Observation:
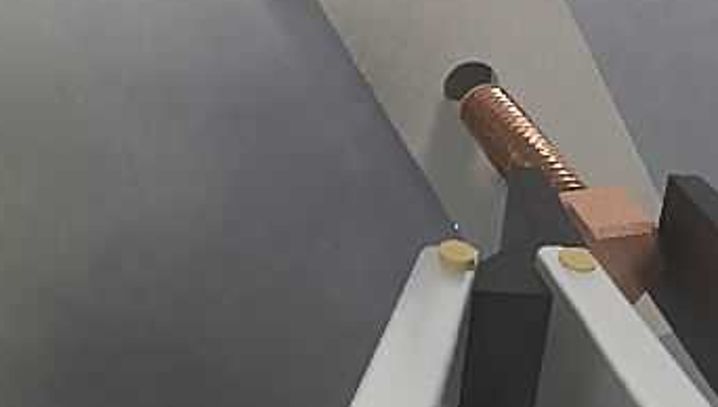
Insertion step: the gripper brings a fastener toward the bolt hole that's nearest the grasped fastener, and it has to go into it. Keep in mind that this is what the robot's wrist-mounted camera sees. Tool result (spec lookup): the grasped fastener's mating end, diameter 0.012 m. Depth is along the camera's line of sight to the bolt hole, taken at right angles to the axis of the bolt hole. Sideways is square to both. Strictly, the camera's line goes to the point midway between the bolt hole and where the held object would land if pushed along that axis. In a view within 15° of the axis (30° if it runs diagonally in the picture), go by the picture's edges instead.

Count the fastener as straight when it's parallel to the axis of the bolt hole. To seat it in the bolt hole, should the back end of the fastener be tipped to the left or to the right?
left

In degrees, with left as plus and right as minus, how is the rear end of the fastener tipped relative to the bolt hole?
-3°

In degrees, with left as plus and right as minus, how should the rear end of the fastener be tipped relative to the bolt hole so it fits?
+3°

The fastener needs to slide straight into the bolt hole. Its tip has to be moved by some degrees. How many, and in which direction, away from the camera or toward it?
7 degrees, away from the camera.
